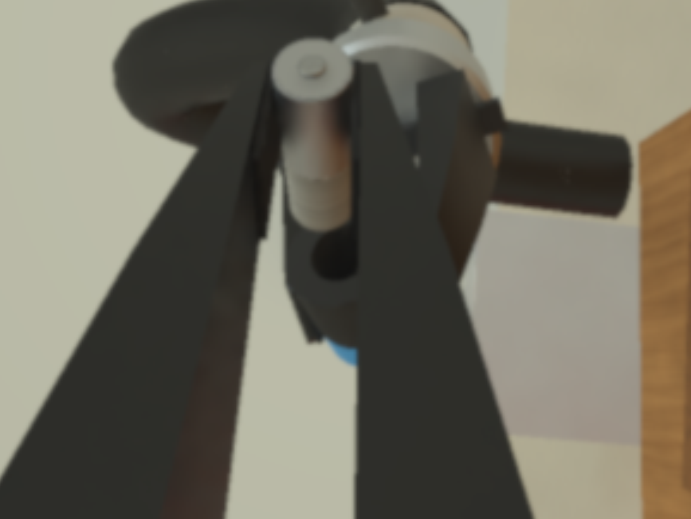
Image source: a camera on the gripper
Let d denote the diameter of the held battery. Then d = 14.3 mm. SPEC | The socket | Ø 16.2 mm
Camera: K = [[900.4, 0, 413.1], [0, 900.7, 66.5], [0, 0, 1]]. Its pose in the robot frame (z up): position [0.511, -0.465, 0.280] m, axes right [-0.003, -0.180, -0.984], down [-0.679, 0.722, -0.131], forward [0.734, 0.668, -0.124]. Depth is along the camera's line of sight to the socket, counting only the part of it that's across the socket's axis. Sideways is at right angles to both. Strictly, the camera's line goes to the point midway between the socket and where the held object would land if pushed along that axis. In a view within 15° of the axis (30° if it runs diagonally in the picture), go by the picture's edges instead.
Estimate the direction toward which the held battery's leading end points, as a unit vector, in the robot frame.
[0.18, 0.97, -0.13]
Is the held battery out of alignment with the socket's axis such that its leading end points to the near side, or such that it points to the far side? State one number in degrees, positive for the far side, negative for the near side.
18
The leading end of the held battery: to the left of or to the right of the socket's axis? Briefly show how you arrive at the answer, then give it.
Leading end at [322, 202], socket at [342, 251]
Gap along the axis ≈ 18.6 mm
Pushed straight in, it lands at [349, 250]
Its miss has a component of 6.7 px right
Scale that way ≈ 4.28 px/mm
Offset = 6.7 / 4.28 = 1.6 mm
Answer: right
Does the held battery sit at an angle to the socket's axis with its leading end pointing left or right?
left
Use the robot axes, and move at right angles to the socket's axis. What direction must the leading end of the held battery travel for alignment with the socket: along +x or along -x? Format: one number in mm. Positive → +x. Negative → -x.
0.0
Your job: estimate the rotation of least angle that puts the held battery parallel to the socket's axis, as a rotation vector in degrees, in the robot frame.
[-19, 5, 10]
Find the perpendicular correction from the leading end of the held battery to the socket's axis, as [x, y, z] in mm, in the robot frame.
[0.0, 0.8, 1.6]
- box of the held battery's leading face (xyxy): [290, 174, 354, 231]
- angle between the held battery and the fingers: 68°
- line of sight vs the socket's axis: 41°
